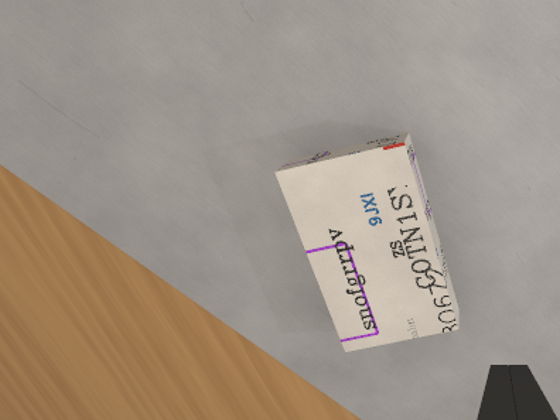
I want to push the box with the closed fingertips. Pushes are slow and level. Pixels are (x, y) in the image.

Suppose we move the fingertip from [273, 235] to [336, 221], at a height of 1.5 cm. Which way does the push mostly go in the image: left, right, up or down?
right

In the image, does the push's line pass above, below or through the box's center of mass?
Above it

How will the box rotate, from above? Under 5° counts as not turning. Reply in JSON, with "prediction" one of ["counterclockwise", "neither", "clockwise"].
{"prediction": "clockwise"}
